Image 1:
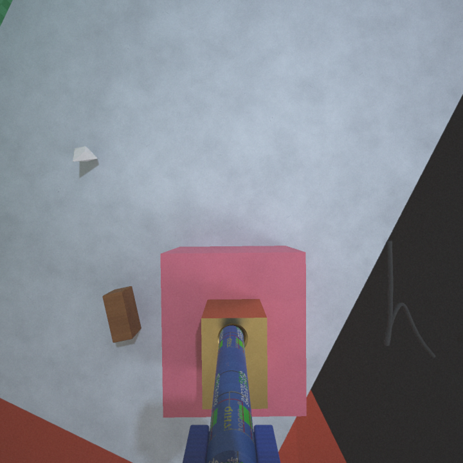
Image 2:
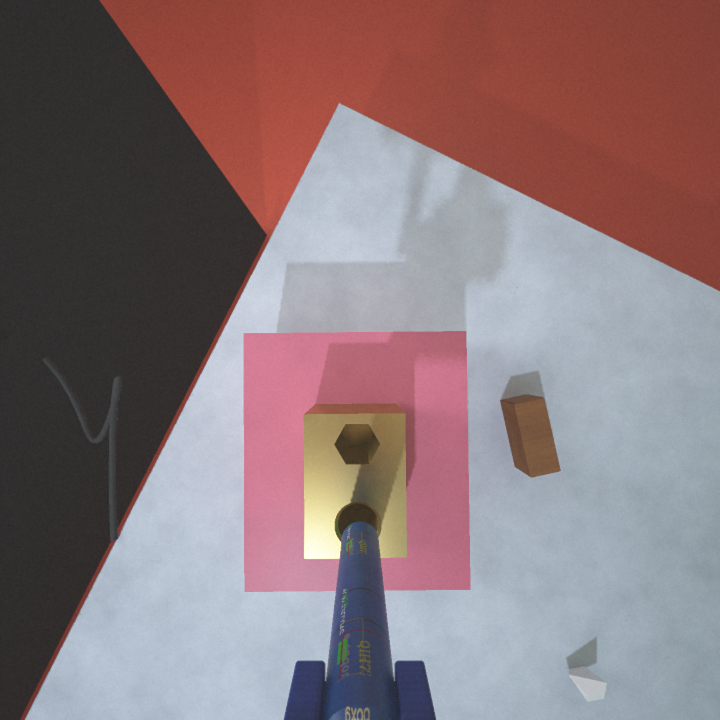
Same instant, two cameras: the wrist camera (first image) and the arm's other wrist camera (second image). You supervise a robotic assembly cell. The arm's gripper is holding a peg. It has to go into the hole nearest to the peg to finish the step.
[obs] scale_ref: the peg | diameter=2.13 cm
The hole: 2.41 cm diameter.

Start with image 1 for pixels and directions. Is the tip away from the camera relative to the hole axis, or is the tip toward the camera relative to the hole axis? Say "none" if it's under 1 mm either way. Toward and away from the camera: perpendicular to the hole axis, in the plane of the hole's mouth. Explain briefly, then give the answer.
Image 1: tip at (231, 336), hole at (232, 338)
Image 2: tip at (360, 538), hole at (357, 525)
Let g be the gap along the axis, d the offset away from image 1's camera, and s the offset to the right in image 1
s ≈ -1.2 mm
In image 1 it looks -1.8 mm out along the axis: 0.5 g + 0.87 d + 0.01 s = -1.8
In image 2 it looks 6.8 mm out along the axis: 0.46 g - 0.89 d + 0.02 s = 6.8
Solving: g = 5.1 mm, d = -5.0 mm
So: Toward

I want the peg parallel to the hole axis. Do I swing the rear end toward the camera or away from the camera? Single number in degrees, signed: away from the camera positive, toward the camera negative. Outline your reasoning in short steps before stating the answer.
If it were straight, the peg would be seen about 29° from end-on
It's seen about 30° from end-on
Its rear end leans 30 - 29 = 1° away from the camera, so its tip points toward the camera
So: -1
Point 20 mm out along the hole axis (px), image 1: (232, 352)
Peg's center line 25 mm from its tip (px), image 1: (231, 354)
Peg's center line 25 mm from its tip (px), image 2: (360, 566)
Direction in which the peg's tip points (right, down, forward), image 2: [0.00, 0.04, 1.00]
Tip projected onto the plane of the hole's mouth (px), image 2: (360, 534)
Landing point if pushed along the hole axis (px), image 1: (231, 333)
